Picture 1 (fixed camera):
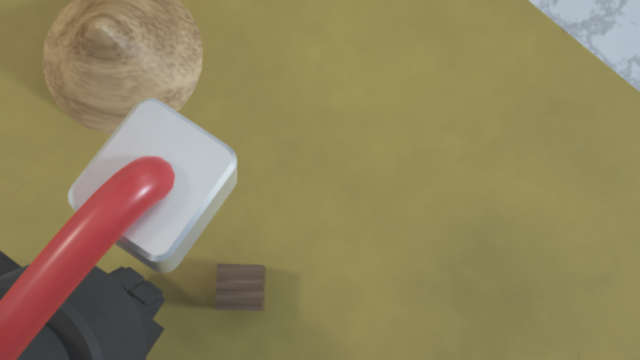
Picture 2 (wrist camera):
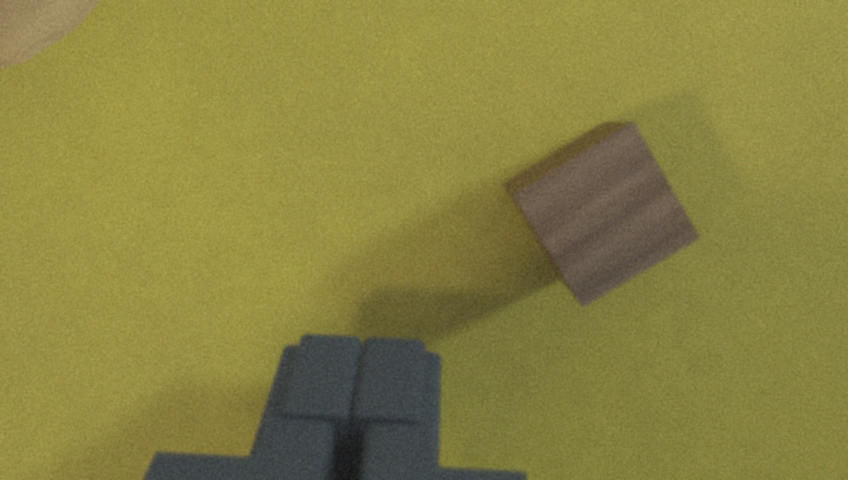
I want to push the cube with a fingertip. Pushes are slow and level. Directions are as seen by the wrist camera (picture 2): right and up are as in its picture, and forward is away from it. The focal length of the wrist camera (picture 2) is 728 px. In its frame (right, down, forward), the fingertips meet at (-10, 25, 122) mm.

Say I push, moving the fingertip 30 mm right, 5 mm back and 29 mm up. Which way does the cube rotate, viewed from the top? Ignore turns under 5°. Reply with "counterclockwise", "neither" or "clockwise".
clockwise
